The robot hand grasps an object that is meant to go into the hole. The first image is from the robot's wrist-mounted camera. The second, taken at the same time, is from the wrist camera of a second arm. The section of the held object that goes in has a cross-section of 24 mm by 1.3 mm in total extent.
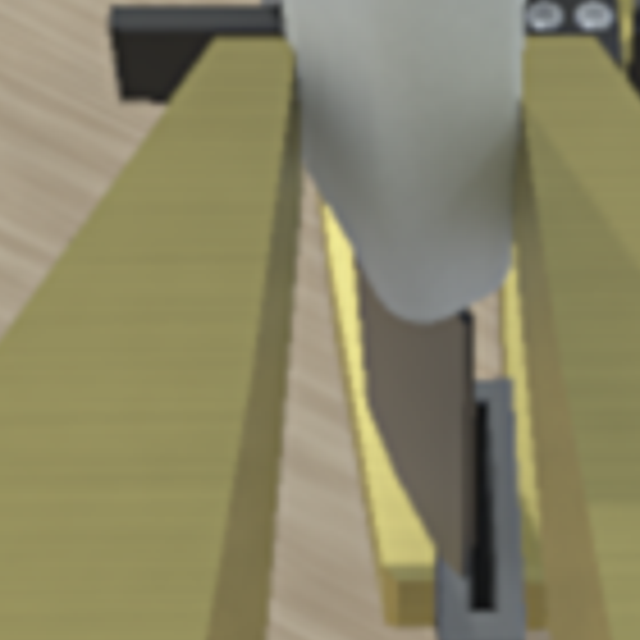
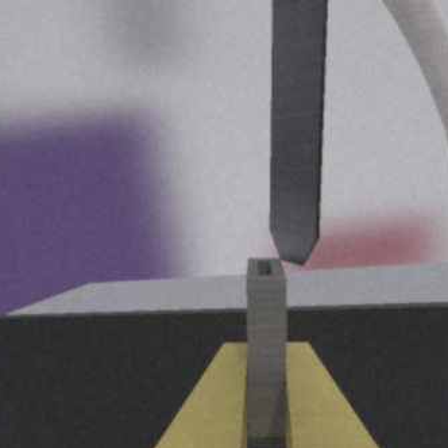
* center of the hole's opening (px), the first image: (479, 502)
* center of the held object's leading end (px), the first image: (417, 513)
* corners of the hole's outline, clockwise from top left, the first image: (462, 401), (489, 401), (497, 612), (468, 612)
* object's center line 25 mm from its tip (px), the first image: (414, 425)
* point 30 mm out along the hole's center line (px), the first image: (486, 394)
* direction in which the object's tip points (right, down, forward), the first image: [0.01, 0.64, 0.77]
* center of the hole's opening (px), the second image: (265, 266)
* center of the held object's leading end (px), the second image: (292, 263)
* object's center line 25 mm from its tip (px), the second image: (294, 168)
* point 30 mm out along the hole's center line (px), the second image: (264, 150)
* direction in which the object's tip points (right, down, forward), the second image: [-0.02, 0.96, 0.27]
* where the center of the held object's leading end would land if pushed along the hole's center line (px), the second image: (292, 265)
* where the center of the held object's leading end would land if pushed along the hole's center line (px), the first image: (417, 515)
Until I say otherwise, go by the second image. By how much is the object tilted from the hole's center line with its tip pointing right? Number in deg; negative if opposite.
-1.0
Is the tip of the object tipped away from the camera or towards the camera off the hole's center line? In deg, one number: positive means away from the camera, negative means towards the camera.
0.0
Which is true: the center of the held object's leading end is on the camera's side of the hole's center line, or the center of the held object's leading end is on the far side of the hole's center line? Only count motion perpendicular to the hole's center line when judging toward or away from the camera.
far side
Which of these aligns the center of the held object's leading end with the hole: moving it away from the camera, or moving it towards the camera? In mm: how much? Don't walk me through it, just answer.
1.8 mm towards
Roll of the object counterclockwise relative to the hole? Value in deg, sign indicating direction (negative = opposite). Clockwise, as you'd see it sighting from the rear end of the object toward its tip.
27.5
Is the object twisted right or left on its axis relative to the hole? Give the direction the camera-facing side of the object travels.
right
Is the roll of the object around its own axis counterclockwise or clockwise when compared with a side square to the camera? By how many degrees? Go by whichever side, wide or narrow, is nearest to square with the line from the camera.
31.6° counterclockwise
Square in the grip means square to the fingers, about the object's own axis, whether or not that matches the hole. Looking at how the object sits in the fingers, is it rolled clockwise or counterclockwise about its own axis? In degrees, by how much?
27.5° counterclockwise
